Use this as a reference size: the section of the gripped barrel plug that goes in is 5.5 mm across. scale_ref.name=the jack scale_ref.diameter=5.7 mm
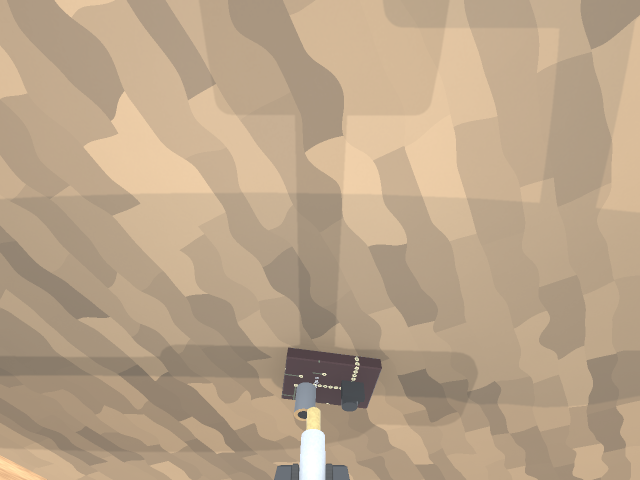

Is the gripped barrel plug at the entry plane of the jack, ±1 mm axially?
yes
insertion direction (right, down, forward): [0.04, -0.49, 0.87]
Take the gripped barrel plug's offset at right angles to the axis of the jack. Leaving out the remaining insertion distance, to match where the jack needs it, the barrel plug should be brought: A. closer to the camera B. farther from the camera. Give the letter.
B
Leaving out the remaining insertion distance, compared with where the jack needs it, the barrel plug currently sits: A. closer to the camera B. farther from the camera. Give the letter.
A
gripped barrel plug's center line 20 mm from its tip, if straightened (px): x=310, y=465
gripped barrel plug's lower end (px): x=313, y=409
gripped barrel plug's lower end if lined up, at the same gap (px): x=304, y=415
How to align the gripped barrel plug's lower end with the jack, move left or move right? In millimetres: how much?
left, 3.8 mm
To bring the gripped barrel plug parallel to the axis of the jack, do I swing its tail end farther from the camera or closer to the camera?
farther
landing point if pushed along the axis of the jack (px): x=313, y=409
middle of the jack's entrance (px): x=304, y=414
